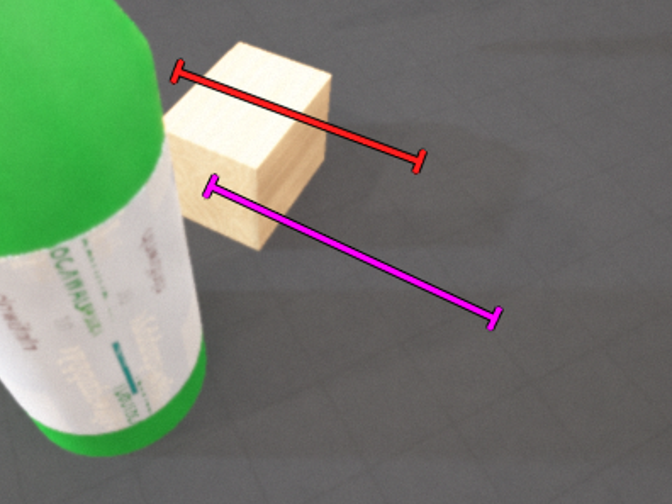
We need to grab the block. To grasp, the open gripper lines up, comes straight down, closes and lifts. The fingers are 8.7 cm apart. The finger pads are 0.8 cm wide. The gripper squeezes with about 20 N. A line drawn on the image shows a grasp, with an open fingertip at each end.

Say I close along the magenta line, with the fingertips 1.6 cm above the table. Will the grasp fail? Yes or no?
Yes
